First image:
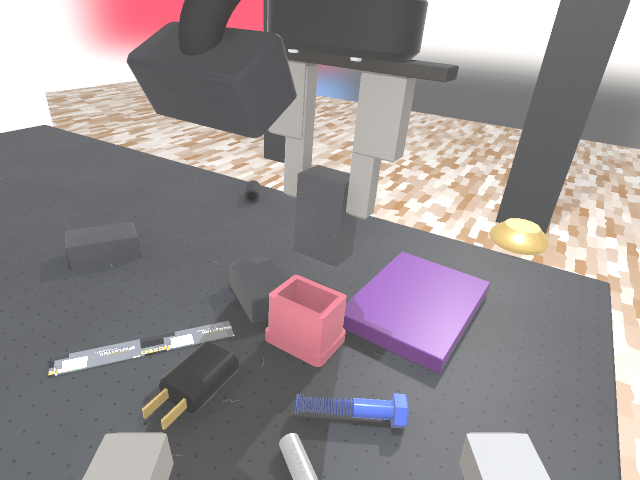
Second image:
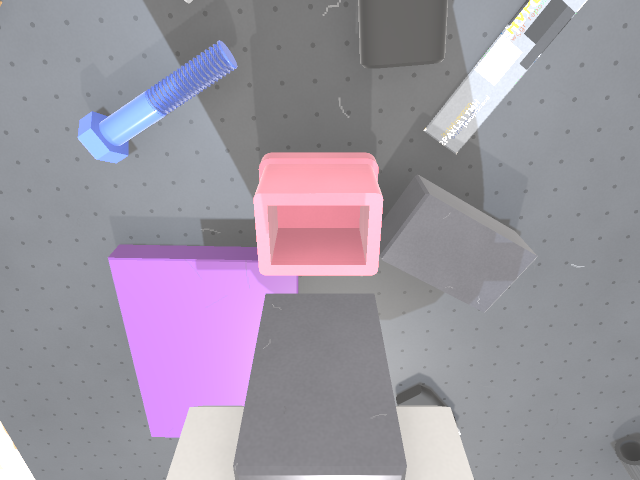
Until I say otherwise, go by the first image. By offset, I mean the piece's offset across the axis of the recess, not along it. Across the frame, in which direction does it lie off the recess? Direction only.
right
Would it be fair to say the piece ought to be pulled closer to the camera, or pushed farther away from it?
pulled
